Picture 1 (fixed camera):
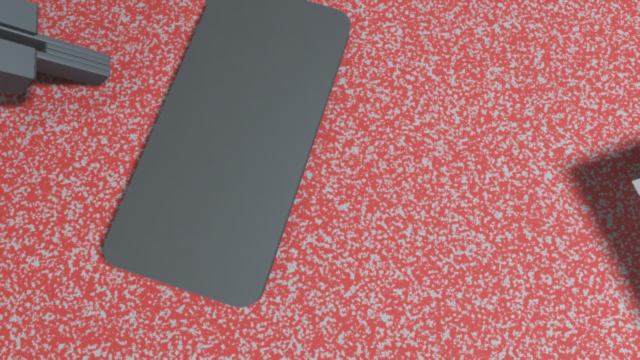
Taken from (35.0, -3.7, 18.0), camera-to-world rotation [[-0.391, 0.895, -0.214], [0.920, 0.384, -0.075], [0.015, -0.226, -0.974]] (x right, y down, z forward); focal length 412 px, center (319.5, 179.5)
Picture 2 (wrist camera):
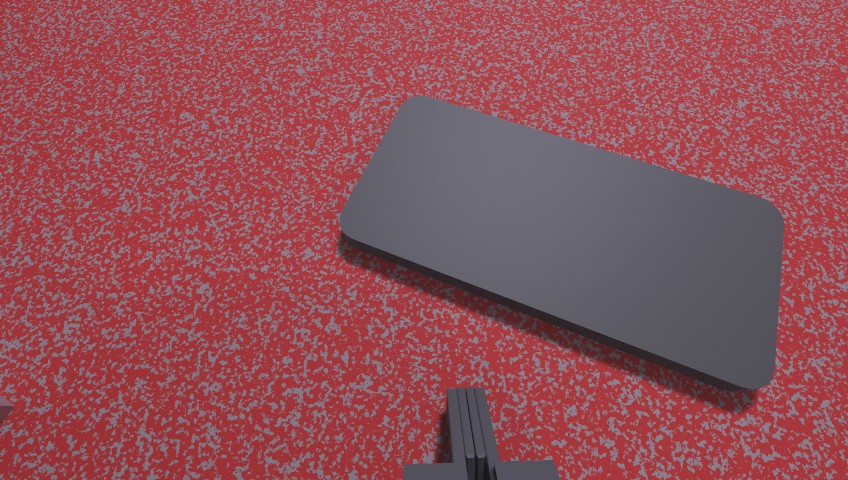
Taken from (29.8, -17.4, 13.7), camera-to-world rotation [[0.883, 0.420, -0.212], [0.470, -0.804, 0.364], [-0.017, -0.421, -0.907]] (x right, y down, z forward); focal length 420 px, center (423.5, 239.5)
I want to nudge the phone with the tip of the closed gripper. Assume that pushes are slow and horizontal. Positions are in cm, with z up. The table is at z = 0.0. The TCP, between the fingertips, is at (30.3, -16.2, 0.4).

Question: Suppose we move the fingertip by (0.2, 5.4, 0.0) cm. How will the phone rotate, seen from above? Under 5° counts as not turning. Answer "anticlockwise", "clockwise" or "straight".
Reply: straight

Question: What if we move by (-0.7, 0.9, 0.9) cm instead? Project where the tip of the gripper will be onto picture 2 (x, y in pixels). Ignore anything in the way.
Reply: (457, 360)

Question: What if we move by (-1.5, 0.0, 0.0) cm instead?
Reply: (418, 378)

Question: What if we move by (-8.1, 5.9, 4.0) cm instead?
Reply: (315, 71)

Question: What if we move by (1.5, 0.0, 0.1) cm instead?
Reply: (513, 430)
